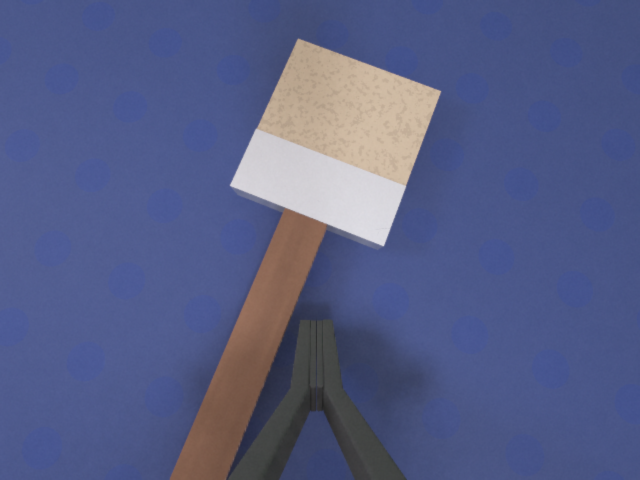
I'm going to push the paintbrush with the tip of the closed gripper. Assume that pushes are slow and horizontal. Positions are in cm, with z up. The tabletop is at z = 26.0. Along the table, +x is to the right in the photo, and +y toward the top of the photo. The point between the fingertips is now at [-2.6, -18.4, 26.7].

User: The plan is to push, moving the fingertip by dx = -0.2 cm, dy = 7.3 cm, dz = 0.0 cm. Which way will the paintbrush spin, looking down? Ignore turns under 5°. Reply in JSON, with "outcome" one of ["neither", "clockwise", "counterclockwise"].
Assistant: {"outcome": "neither"}

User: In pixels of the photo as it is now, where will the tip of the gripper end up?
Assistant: [312, 154]
